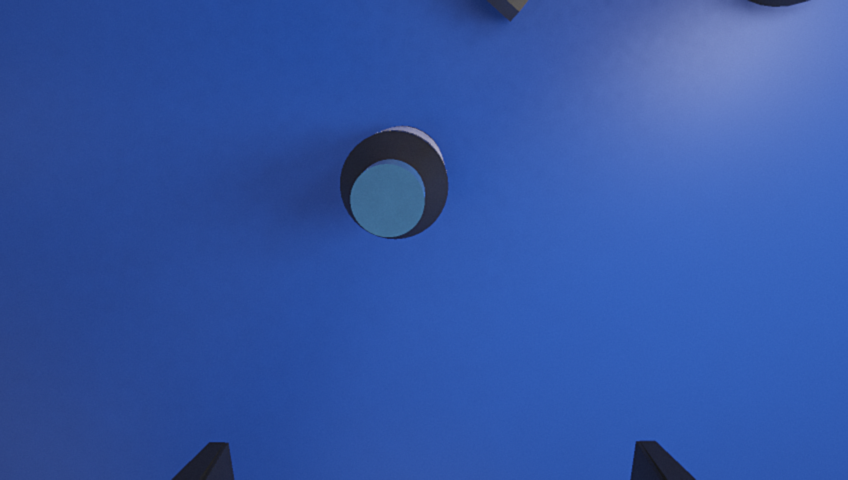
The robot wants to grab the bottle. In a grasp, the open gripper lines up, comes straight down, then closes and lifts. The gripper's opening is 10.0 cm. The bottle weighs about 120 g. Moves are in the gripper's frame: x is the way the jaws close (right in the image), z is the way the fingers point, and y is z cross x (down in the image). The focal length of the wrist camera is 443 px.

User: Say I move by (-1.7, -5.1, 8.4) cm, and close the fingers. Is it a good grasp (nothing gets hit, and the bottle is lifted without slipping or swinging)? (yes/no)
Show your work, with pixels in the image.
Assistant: Open fingertips: (263, 200) and (512, 197)
Their height above the table: 10.2 cm
Way in: clear.
The fingers overlap it by 1.1 cm from their tips.
Width at the pads: 2.7 cm
Once gripped, the pads press on it head-on.
Weight: about 120 g
Center of mass: (398, 177), 0.1 cm horizontally from the middle of where it's gripped
The pads can hold that.
Answer: yes

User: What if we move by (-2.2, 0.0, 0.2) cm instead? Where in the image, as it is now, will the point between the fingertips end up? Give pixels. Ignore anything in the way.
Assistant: (345, 456)

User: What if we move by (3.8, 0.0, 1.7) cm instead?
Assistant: (562, 417)
